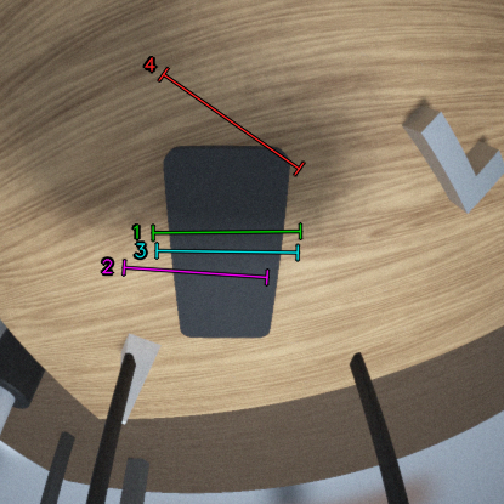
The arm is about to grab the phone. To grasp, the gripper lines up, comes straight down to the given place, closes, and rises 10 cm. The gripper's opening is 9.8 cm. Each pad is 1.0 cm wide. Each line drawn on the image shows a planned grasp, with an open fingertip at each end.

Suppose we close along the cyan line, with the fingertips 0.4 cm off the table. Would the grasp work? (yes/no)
yes
